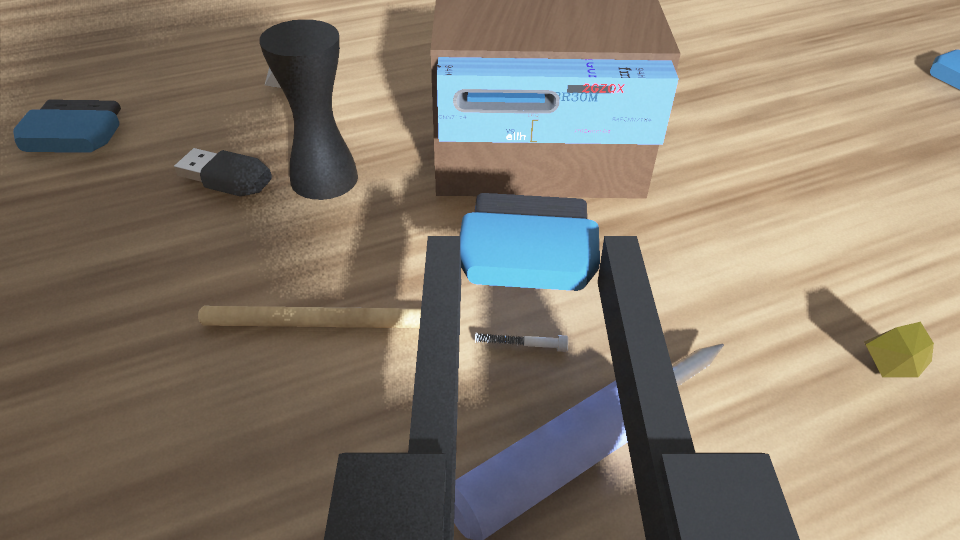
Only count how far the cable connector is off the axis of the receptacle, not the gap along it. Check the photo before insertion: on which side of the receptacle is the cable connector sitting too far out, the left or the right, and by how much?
The right, 5 mm
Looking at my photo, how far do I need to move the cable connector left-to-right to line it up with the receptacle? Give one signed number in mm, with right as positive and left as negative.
-5 mm
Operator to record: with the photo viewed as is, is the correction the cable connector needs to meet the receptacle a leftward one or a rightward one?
Leftward
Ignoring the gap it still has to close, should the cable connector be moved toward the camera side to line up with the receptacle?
Yes
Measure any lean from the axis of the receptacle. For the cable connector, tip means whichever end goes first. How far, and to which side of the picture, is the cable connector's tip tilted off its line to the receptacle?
5° to the right
